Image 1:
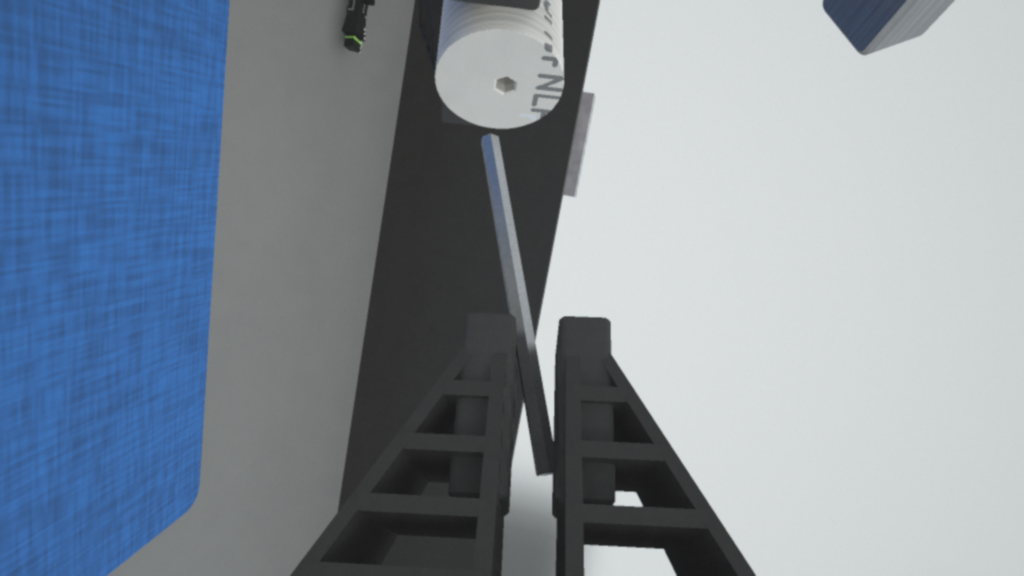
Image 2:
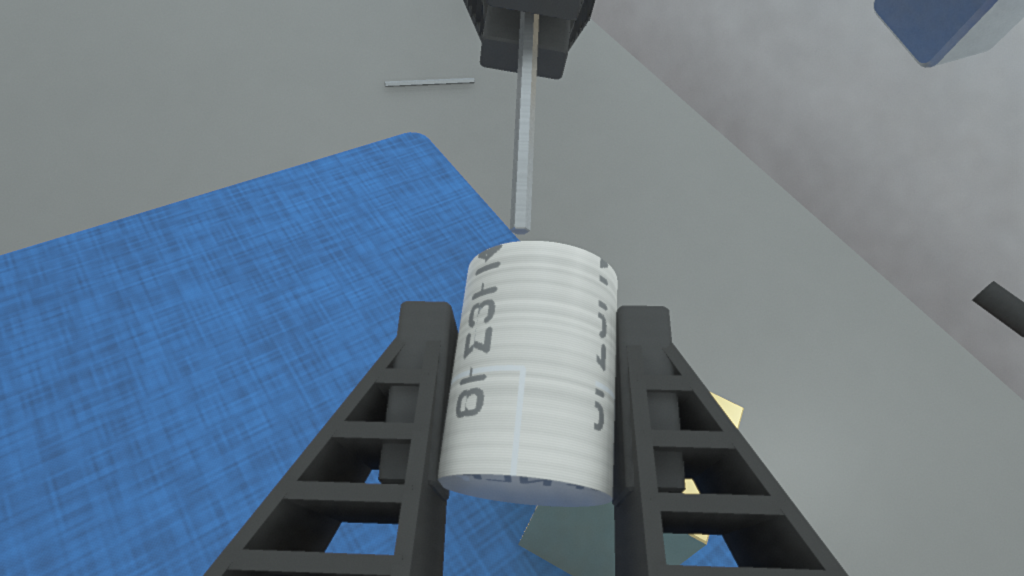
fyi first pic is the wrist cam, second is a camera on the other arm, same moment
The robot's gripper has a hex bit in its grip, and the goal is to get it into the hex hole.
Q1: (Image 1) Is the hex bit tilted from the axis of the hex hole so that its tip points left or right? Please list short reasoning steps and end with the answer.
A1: Tip at (489, 138)
50 mm back along its center line: (529, 368)
If it were straight, that would be at (478, 365)
The difference has a component of 51.4 px right
At about 5.8 px/mm, that's 51.4 / 5.8 = 8.9 mm
Its rear end leans asin(8.9 / 50) = 10° that way, so its tip points left
=> left
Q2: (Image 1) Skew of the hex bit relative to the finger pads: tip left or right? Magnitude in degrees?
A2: left, 12°
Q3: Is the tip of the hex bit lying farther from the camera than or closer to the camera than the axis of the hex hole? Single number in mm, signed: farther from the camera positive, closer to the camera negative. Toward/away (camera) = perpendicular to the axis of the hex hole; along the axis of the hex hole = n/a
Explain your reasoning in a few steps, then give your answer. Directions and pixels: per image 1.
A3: Image 1: tip at (489, 138), hex hole at (505, 86)
Image 2: tip at (519, 231), hex hole at (539, 276)
Let g be the gap along the axis, d the offset away from image 1's camera, and s the offset to the right in image 1
s ≈ -2.8 mm
In image 1 it looks 10.6 mm out along the axis: 0.69 g + 0.72 d + 0.01 s = 10.6
In image 2 it looks -4.5 mm across the axis (right is positive): -1.0 d + 0.05 s = -4.5
Solving: g = 10.9 mm, d = 4.4 mm
=> 4.4
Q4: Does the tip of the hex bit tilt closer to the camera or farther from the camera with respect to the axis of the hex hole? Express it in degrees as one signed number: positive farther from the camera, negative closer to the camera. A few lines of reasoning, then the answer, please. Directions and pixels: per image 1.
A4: If it were straight, the hex bit would be seen about 48° from end-on
It's seen about 52° from end-on
Its rear end leans 52 - 48 = 4° farther from the camera, so its tip points closer to the camera
=> -4
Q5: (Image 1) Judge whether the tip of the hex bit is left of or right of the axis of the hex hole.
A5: left
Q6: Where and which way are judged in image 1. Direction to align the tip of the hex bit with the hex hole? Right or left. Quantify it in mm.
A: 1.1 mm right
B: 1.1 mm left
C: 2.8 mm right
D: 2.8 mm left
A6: C
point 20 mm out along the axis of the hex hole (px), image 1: (502, 160)
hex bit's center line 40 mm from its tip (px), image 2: (527, 54)
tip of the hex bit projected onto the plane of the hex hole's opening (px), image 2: (514, 281)
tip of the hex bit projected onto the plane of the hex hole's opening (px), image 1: (491, 100)
